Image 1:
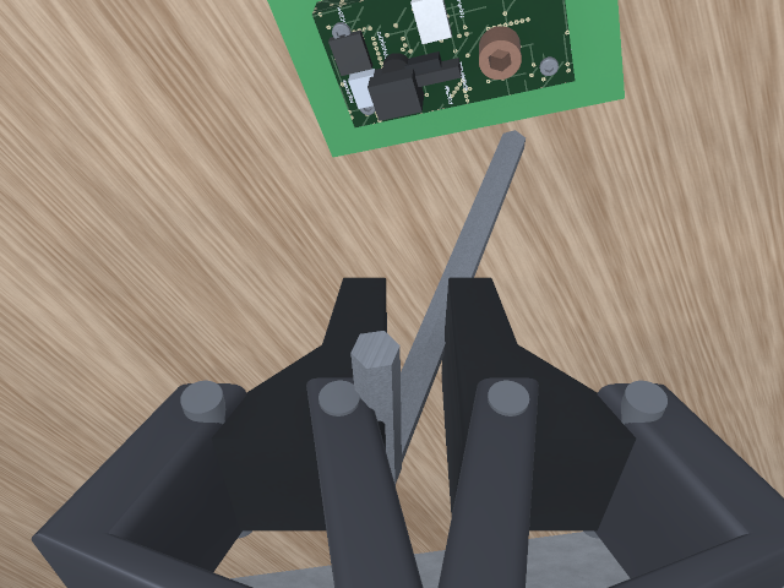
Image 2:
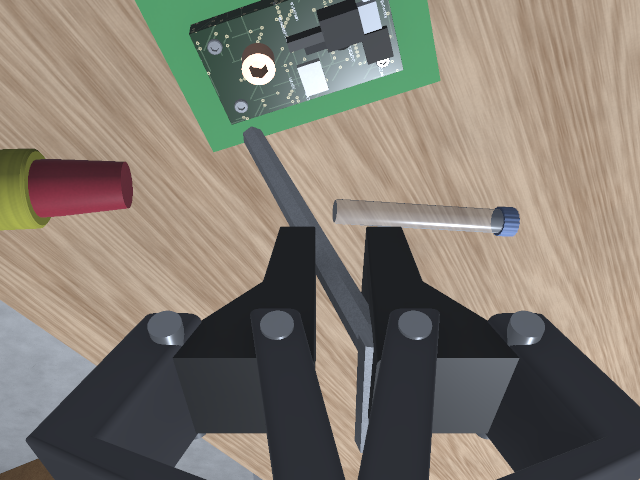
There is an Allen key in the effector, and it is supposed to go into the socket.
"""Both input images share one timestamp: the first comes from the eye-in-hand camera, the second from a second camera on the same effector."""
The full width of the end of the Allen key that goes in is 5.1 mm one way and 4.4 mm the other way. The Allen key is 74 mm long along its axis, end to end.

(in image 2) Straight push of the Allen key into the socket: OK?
No. Tilt the Allen key's back end 14° left and 5° to the far side, pivoting on its leading end. Twist it 17° counterclockwise, as seen from its back end. Move the Allen key 0.2 cm right and 0.1 cm to the near side. Then guide it straight in.
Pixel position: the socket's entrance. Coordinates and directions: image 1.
x=499, y=60
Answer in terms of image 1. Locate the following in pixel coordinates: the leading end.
x=514, y=140
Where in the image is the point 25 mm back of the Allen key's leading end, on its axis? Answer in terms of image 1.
x=479, y=225
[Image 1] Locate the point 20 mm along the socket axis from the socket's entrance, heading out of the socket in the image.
x=501, y=106
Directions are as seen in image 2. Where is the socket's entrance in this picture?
x=258, y=69
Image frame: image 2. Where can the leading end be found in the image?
x=251, y=135
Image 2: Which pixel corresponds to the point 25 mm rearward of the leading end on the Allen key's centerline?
x=282, y=187
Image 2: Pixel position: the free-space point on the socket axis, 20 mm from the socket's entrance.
x=259, y=104
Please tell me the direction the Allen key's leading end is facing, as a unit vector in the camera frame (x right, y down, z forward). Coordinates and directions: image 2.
[-0.34, -0.58, 0.74]
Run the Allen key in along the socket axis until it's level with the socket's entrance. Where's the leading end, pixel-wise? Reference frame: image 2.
x=251, y=72
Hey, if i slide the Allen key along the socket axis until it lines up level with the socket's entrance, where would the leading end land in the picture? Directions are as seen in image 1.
x=510, y=57
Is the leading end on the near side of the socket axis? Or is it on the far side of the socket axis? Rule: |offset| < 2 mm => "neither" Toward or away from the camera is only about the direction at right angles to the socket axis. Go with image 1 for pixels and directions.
neither
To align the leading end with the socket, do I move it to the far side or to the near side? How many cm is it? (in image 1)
0.0 cm
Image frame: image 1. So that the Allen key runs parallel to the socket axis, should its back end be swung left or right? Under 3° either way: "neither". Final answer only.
Right
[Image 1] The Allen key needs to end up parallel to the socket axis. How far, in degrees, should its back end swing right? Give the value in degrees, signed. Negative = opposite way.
15
